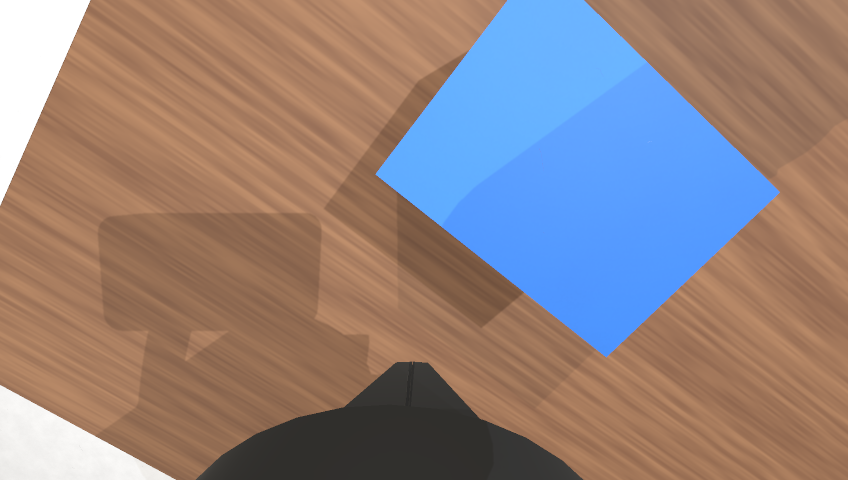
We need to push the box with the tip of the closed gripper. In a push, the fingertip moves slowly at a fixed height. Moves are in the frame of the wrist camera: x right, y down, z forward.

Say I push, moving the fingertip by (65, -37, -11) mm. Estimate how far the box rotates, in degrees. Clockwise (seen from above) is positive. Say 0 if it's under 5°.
-33

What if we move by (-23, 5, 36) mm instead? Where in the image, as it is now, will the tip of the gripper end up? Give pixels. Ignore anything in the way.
(360, 350)
